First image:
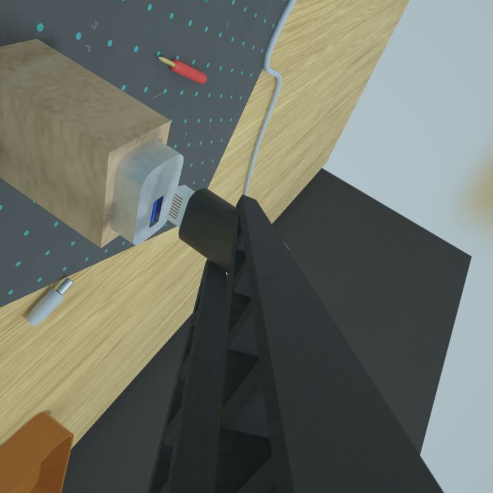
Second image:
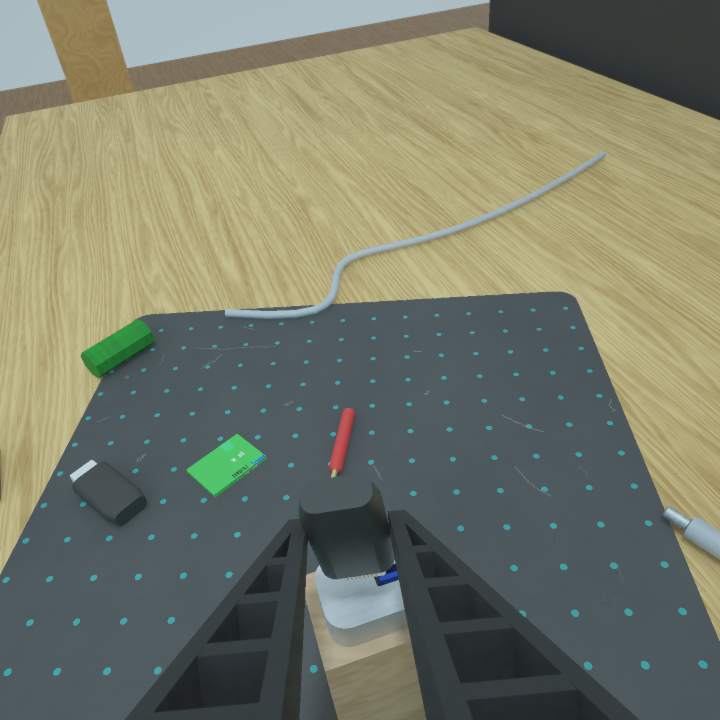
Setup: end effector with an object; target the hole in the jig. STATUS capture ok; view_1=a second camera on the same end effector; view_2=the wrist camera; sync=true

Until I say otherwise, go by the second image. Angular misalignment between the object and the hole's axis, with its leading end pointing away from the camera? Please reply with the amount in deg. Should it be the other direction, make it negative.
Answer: 8.3

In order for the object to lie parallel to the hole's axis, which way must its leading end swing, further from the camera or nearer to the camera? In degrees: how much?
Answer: Nearer, 8.3°

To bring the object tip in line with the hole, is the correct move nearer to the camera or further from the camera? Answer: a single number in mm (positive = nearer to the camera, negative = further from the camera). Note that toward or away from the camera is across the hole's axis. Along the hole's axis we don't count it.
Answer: -2.4

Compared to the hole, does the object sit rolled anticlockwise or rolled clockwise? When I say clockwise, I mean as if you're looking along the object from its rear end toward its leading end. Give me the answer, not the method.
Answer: Clockwise

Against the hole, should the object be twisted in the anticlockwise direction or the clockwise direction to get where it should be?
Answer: anticlockwise

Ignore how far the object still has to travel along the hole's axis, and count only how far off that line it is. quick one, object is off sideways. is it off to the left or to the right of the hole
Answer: to the left

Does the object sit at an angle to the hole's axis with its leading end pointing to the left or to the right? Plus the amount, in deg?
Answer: Right, 3.8°

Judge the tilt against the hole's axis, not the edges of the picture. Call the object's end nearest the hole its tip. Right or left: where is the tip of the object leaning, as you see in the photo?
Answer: right
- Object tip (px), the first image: (175, 201)
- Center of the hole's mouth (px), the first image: (156, 212)
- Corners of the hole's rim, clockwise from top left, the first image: (154, 201), (163, 195), (158, 221), (149, 228)
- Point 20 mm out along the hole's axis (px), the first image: (200, 241)
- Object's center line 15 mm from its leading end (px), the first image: (208, 224)
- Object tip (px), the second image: (361, 570)
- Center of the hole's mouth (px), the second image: (396, 571)
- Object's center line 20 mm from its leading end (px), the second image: (350, 537)
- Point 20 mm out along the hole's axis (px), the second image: (392, 530)
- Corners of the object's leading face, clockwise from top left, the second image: (338, 565), (384, 558), (386, 575), (339, 582)
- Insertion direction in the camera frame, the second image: [0.09, 0.77, 0.64]
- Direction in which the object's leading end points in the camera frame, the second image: [0.14, 0.66, 0.74]
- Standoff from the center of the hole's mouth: 6.8 mm
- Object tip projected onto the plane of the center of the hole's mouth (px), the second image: (363, 583)
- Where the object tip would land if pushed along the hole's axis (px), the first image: (159, 191)
